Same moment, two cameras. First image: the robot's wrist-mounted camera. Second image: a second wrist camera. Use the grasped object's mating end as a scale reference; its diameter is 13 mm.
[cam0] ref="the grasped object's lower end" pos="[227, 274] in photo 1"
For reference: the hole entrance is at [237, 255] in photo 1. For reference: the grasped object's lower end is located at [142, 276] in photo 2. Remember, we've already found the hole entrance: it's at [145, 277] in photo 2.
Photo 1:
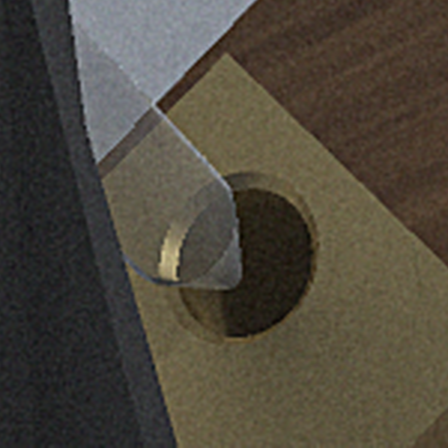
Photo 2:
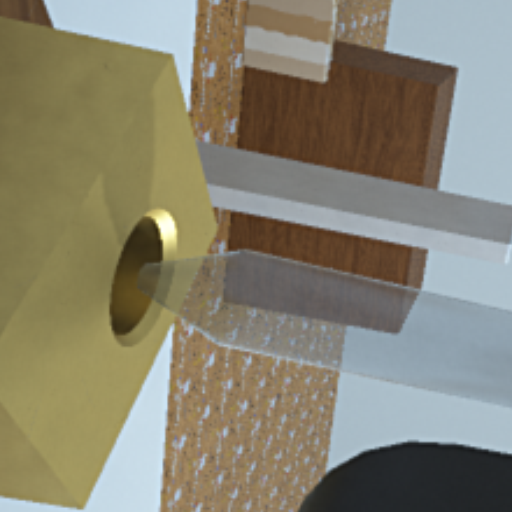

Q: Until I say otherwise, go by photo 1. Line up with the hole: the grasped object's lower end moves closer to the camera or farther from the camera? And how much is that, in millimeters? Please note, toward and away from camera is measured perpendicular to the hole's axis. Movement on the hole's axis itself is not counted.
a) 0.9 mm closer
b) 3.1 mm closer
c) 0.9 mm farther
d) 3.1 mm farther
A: c
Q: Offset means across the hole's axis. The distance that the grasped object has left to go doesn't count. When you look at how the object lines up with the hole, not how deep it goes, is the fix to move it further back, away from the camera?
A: Yes
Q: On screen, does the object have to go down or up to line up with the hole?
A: Up
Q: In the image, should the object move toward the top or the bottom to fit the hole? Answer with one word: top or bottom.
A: top
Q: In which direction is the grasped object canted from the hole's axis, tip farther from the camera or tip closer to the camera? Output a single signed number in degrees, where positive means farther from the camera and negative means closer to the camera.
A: 1
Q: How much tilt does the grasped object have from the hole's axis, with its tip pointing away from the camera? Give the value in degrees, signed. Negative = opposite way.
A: 1
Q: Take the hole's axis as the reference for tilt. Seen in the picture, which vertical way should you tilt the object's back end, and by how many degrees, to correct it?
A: Down, 2°
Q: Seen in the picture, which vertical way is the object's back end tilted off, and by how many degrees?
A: Up, 2°
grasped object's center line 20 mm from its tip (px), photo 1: [139, 183]
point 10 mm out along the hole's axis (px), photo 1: [191, 212]
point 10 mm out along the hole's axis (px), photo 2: [222, 292]
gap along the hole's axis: 0.5 mm
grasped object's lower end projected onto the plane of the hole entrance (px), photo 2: [138, 275]
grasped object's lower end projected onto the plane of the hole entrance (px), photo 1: [230, 276]
